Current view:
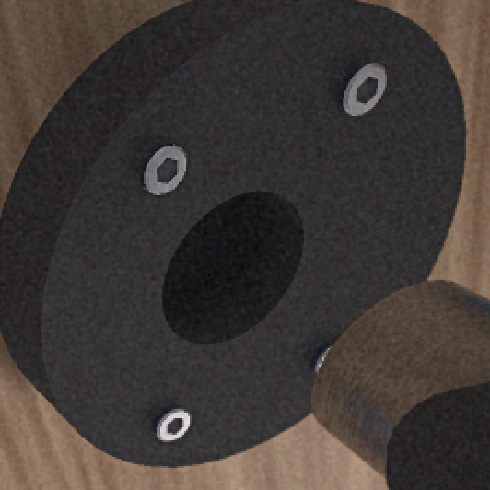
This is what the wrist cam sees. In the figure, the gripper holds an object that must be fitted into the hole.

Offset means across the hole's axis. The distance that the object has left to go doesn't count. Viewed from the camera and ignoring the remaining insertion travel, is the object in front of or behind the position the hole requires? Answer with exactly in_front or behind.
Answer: behind
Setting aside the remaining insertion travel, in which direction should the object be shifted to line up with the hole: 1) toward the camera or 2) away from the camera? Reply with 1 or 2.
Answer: 1
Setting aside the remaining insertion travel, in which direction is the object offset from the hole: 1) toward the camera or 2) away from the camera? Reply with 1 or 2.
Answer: 2
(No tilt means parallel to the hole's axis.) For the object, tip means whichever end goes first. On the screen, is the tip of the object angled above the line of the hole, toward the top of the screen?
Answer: Yes
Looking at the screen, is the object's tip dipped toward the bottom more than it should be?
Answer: No
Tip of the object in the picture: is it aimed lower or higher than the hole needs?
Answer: higher
